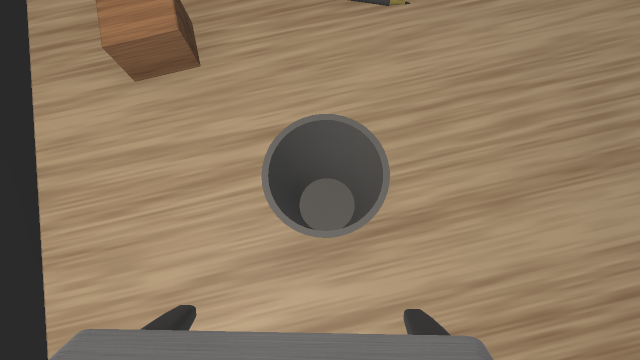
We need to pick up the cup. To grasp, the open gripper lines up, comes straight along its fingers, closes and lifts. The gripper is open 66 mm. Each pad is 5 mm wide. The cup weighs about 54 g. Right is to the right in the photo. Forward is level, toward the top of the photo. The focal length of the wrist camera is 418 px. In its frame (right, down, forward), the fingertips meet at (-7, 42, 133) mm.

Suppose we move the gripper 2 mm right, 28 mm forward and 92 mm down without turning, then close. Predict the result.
The fingers miss it, and close on air.
